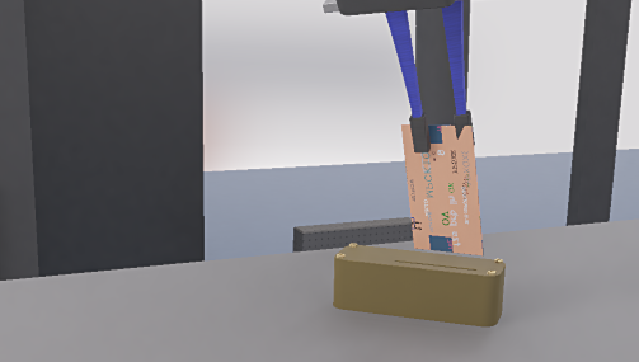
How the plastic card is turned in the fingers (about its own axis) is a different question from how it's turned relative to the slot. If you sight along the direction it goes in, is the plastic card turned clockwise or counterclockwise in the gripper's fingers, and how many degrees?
Clockwise, 21 degrees
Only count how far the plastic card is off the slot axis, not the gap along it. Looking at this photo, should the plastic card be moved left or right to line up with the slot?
It should be moved left.
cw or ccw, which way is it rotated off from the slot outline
cw
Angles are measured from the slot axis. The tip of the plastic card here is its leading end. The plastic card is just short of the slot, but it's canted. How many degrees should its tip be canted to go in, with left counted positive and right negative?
+9°
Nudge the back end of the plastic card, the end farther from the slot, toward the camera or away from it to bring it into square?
Away from it
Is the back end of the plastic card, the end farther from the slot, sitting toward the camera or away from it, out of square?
Toward the camera
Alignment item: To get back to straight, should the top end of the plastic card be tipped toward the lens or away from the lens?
The top end should be tipped 3° away from the lens.
